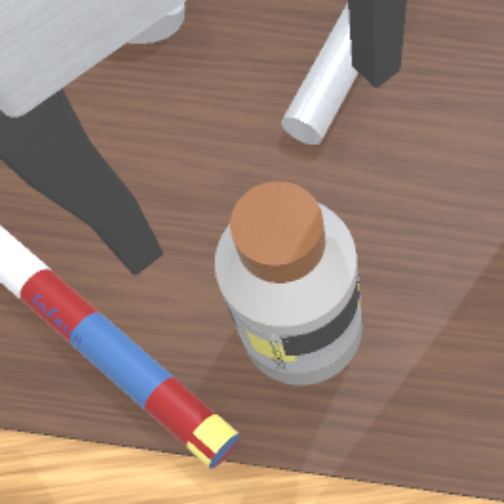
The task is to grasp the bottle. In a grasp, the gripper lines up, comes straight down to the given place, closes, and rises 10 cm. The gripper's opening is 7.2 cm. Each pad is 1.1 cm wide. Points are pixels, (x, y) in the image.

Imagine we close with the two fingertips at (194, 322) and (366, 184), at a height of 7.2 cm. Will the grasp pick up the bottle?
Yes.
